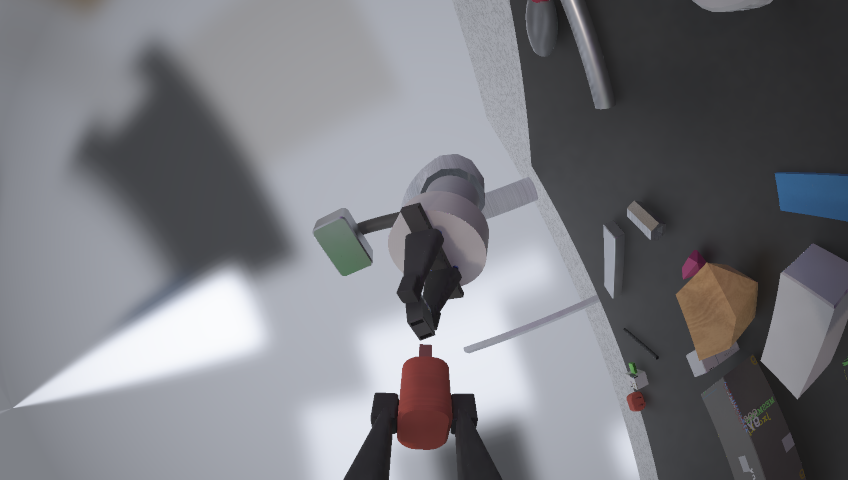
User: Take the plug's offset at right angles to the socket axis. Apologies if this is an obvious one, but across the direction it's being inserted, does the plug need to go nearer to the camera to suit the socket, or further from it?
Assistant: further
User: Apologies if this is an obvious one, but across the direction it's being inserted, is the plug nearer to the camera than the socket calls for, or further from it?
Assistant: nearer
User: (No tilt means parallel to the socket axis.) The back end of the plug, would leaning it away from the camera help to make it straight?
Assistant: Yes
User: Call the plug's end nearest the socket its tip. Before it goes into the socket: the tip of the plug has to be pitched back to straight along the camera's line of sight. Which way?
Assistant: Toward the lens
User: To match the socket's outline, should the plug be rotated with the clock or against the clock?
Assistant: against
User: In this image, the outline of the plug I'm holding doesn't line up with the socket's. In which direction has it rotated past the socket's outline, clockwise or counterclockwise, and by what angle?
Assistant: Clockwise, 28°.
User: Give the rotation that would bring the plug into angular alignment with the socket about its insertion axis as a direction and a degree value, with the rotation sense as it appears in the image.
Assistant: anticlockwise 28 deg
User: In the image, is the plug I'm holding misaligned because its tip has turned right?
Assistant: Yes
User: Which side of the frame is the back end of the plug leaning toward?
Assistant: Left
